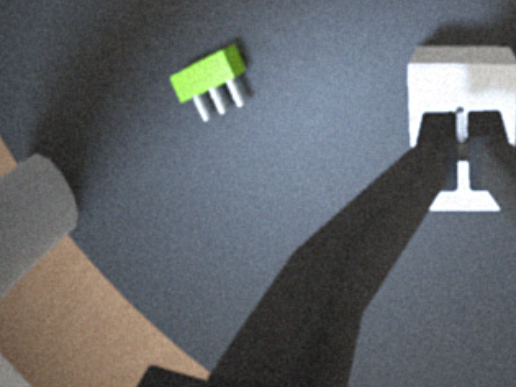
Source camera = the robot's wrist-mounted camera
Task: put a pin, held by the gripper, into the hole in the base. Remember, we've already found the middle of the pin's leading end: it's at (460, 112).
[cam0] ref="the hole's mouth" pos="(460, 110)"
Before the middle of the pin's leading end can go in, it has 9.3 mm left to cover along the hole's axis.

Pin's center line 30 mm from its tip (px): (462, 147)
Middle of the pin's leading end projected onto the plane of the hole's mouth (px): (460, 104)
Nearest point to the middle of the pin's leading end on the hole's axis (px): (460, 119)
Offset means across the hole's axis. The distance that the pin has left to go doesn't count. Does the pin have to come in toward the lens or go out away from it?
out
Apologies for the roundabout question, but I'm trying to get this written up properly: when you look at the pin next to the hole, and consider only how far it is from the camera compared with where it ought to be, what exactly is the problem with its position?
It's too close to the camera
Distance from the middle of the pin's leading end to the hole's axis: 2.5 mm
